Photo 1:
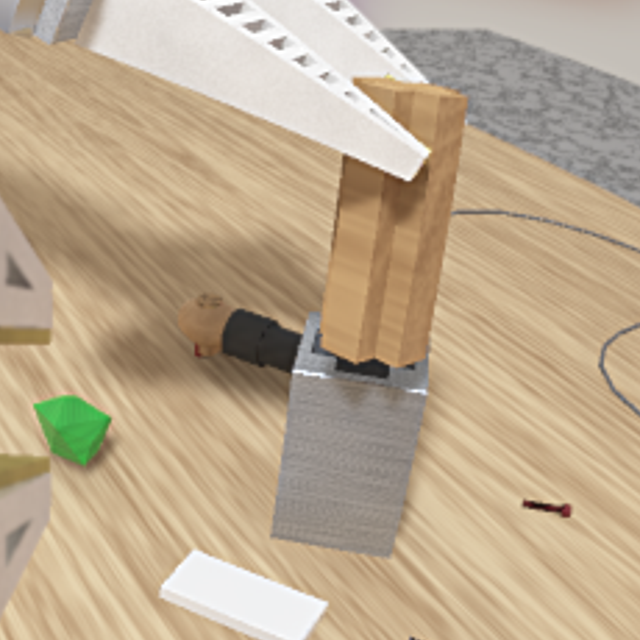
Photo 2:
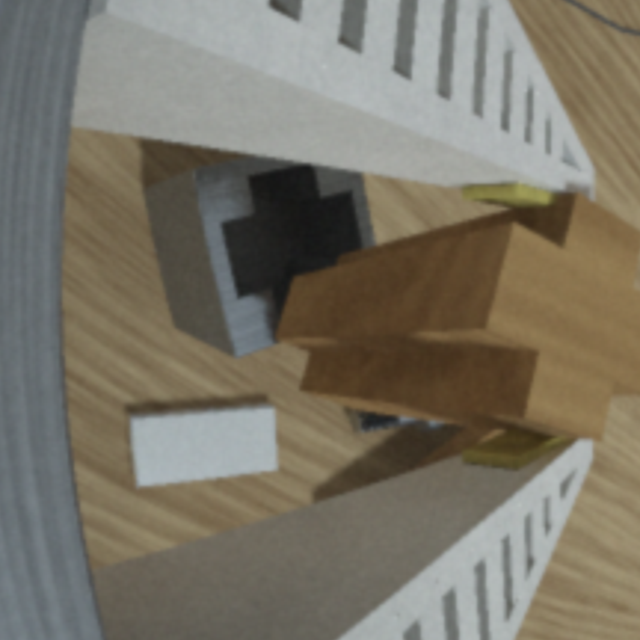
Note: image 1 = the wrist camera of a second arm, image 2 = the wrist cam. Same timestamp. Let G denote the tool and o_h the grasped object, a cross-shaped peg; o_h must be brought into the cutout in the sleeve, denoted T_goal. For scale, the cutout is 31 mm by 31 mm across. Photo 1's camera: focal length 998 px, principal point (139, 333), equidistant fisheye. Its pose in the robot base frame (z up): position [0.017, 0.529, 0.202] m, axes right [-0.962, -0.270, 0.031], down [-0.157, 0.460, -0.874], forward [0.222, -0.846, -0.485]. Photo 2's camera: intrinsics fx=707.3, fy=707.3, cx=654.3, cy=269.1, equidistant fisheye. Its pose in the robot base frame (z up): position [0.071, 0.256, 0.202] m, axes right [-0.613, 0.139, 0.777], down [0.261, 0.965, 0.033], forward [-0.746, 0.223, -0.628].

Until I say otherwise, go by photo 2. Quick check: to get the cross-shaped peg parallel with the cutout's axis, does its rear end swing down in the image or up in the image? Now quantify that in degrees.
7° down

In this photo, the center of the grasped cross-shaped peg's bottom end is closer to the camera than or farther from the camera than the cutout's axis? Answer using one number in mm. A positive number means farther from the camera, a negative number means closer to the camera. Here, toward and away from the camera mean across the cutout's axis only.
8.6

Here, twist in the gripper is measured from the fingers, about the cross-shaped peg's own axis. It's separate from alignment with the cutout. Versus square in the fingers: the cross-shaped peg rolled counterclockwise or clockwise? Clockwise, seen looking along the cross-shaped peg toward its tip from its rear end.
Clockwise

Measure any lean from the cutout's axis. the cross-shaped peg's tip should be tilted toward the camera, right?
yes

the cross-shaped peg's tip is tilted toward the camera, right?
no
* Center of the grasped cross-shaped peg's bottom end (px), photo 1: (371, 345)
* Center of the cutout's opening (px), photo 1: (365, 348)
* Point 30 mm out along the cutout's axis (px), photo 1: (379, 255)
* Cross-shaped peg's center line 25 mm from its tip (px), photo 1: (385, 257)
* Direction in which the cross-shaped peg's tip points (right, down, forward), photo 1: [-0.07, 0.93, 0.37]
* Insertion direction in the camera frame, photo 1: [-0.03, 0.87, 0.48]
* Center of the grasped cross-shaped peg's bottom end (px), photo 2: (345, 332)
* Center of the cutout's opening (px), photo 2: (295, 241)
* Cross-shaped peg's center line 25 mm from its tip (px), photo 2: (404, 329)
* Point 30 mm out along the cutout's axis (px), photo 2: (359, 242)
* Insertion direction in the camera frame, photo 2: [-0.78, -0.03, 0.63]
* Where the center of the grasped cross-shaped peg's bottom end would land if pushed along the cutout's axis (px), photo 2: (322, 326)
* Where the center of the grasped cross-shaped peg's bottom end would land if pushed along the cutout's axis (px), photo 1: (365, 381)

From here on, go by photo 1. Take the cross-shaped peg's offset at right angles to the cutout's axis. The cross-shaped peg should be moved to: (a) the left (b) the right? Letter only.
a
